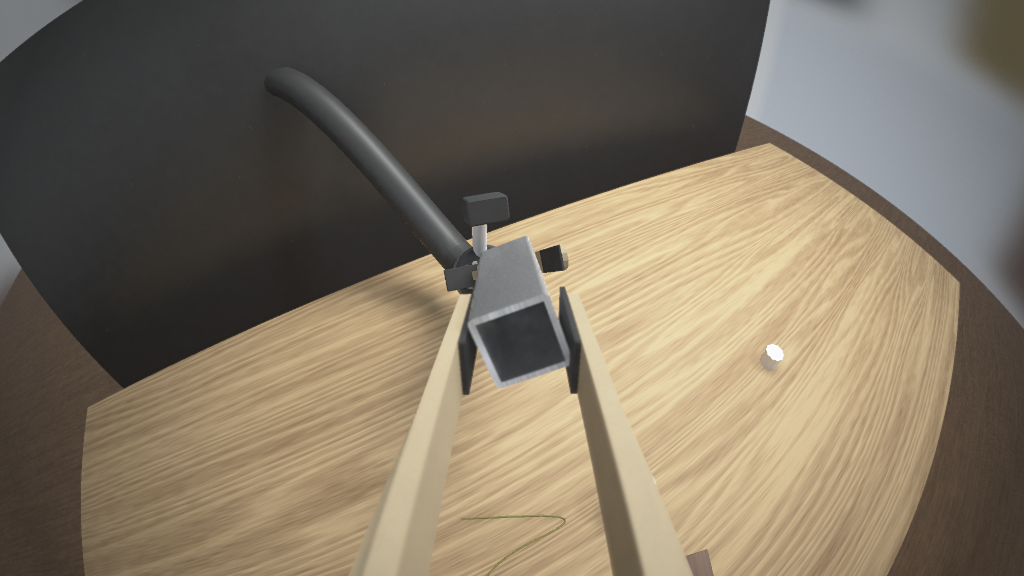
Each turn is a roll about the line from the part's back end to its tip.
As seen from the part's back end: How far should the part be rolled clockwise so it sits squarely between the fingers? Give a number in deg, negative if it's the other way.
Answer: 19.6

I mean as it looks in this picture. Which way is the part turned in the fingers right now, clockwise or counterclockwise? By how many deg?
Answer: 19.6 deg counterclockwise
